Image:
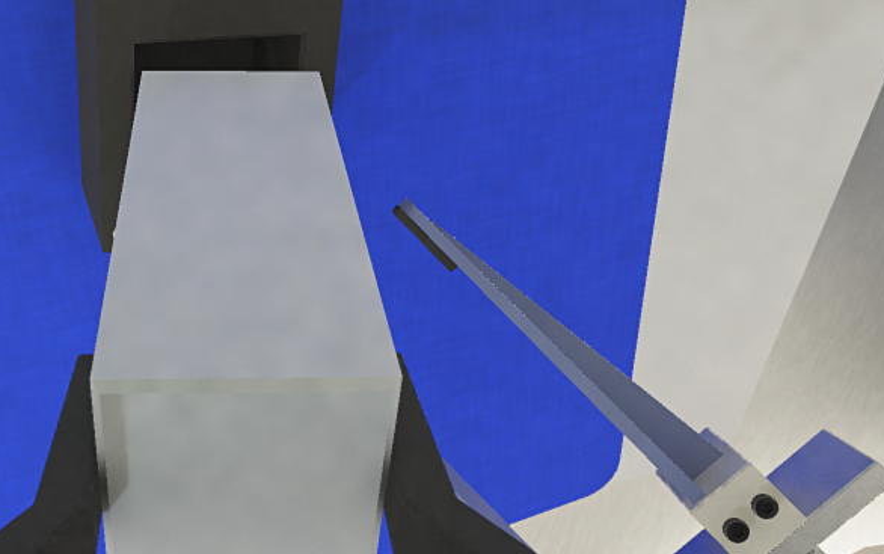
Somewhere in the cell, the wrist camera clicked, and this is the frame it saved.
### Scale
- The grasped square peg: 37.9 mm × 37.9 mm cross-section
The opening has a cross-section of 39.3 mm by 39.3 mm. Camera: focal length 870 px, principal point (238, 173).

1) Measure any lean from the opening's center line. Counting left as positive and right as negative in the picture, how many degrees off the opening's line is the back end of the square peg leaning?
16°
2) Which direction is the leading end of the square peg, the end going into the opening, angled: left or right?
right
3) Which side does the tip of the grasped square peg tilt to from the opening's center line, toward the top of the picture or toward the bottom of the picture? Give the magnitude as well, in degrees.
Up, 3°
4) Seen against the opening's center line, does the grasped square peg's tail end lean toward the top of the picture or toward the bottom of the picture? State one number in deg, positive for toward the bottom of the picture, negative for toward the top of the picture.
3
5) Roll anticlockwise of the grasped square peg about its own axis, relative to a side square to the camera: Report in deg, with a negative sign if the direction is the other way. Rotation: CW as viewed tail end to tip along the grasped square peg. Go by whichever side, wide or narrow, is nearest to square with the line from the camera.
-3
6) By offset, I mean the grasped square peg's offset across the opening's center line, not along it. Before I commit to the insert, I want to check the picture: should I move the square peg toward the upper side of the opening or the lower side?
Move it toward the upper side in the picture.
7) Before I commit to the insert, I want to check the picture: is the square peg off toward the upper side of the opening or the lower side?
It's off toward the lower side in the picture.
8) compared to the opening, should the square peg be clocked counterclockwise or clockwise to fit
clockwise
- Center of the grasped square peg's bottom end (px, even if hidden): (229, 146)
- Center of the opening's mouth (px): (218, 120)
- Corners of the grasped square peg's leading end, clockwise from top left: (148, 74), (312, 74), (303, 212), (153, 213)
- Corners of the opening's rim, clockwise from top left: (134, 45), (302, 35), (290, 186), (136, 203)
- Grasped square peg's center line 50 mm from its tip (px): (235, 280)
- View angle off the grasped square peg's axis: 28°
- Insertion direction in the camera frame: [-0.30, -0.44, 0.85]
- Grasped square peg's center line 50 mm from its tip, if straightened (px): (311, 262)
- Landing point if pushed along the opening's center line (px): (218, 130)
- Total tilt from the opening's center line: 16°
